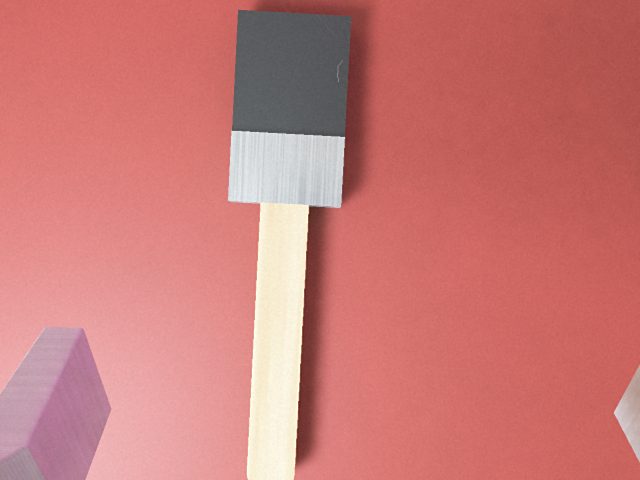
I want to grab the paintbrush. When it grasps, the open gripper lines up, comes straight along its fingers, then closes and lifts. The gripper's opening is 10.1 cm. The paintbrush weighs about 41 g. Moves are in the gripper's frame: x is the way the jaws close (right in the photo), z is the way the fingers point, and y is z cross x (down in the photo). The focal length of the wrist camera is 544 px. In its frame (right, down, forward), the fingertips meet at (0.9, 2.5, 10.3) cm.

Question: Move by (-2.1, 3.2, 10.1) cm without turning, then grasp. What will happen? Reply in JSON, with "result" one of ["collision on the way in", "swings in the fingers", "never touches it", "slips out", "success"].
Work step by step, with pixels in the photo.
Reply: Open fingertips: (151, 213) and (422, 216)
Their height above the table: 1.3 cm
Way in: clear.
The fingers overlap it by 0.7 cm from their tips.
Width at the pads: 1.7 cm
Once gripped, the pads press on it head-on.
Weight: about 41 g
Center of mass: (285, 210)
The pads can hold that.
Answer: {"result": "success"}
